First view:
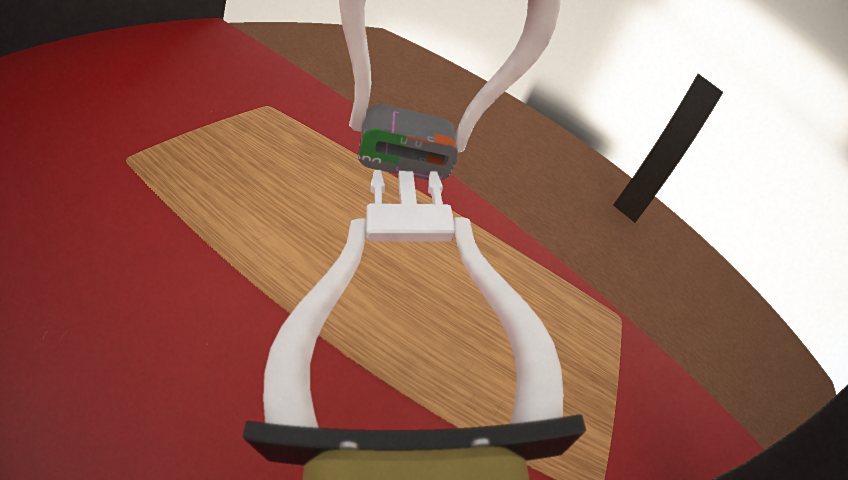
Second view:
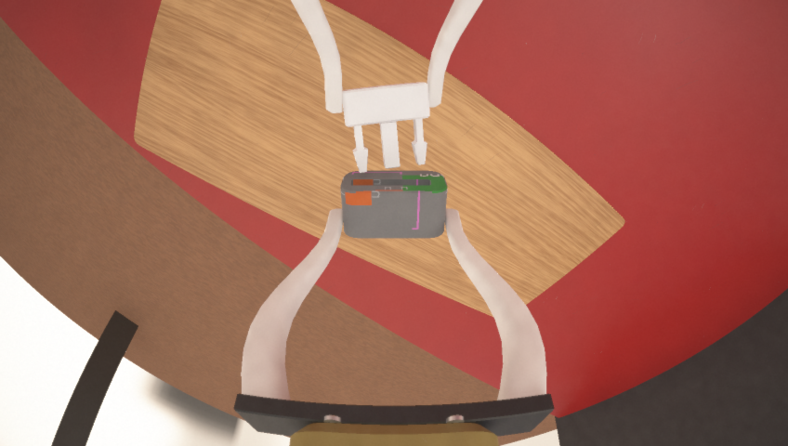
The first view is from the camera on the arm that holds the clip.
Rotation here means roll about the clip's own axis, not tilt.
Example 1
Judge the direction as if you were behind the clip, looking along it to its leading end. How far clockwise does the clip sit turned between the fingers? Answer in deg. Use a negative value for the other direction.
+7

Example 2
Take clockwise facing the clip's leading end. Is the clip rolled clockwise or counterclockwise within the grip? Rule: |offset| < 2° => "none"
counterclockwise

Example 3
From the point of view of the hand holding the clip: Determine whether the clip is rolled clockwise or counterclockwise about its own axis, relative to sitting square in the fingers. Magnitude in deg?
7° clockwise

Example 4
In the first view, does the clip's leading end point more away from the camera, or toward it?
away
